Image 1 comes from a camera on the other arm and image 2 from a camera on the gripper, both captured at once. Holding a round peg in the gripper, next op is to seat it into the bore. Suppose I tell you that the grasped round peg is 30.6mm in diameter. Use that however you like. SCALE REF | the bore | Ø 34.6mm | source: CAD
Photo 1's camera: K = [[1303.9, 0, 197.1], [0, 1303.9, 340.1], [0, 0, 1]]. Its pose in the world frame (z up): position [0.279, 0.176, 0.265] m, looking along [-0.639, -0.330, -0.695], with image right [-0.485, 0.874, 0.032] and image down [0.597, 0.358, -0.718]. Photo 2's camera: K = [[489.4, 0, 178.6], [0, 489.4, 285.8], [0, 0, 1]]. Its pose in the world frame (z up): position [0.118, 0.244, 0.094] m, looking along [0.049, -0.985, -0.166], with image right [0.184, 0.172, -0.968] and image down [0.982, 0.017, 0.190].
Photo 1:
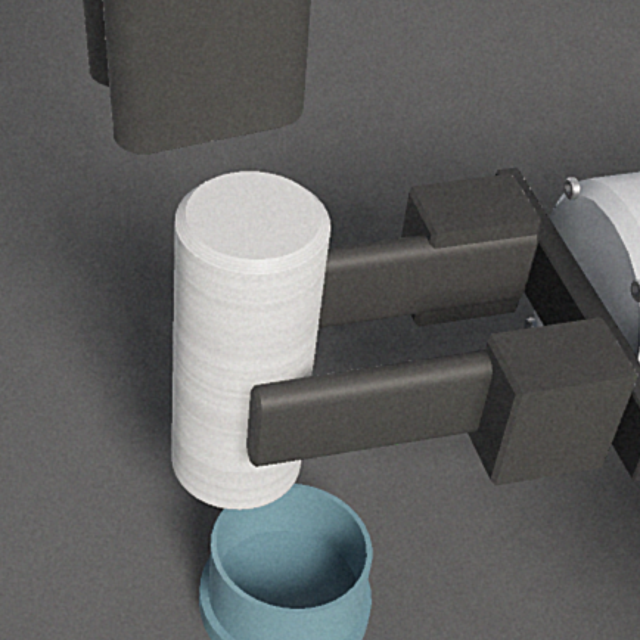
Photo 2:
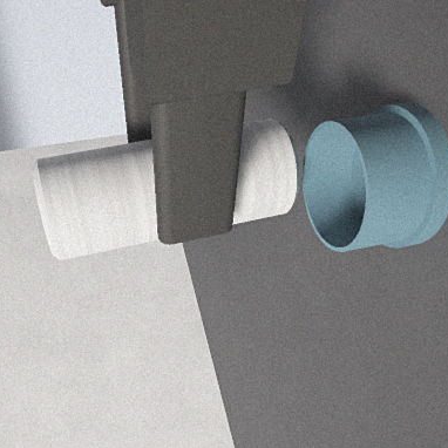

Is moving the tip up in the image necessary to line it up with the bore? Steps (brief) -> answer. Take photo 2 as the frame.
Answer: Tip at (281, 166), bore at (331, 188)
Gap along the axis ≈ 4.8 mm
Pushed straight in, it lands at (294, 164)
Its miss has a component of 29.8 px up in the image
Scale that way ≈ 3.3 px/mm
Offset = 29.8 / 3.3 = 9.0 mm
Answer: no
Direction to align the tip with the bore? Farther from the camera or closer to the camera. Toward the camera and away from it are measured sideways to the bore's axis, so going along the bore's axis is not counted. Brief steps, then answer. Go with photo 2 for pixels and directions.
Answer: Photo 2: tip at (281, 166), bore at (331, 188)
Photo 1: tip at (235, 462), bore at (291, 545)
Let g be the gap along the axis, d the offset away from photo 2's camera, and s the offset downward in photo 2
s ≈ -9.0 mm
In photo 2 it looks 14.7 mm out along the axis: 0.88 g + 0.47 d + 0.02 s = 14.7
In photo 1 it looks -15.8 mm across the axis (right is positive): -0.89 d - 0.46 s = -15.8
Solving: g = 4.9 mm, d = 22.4 mm
Answer: closer
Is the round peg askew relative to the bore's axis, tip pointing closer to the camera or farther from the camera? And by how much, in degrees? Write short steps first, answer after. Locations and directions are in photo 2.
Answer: If it were straight, the round peg would be seen about 67° from end-on
It's seen about 66° from end-on
Its rear end leans 67 - 66 = 1° closer to the camera, so its tip points farther from the camera
Answer: farther, 1 degree
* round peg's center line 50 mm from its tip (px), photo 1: (246, 312)
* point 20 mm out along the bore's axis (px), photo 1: (299, 490)
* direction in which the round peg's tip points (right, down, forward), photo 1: [-0.02, 0.70, 0.72]
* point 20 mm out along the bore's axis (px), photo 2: (266, 199)
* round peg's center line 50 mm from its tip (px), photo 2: (131, 194)
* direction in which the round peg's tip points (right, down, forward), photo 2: [0.96, -0.22, 0.17]
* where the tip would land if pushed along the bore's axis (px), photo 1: (234, 475)
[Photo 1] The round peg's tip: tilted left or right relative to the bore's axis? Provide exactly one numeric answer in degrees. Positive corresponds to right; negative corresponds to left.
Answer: 0
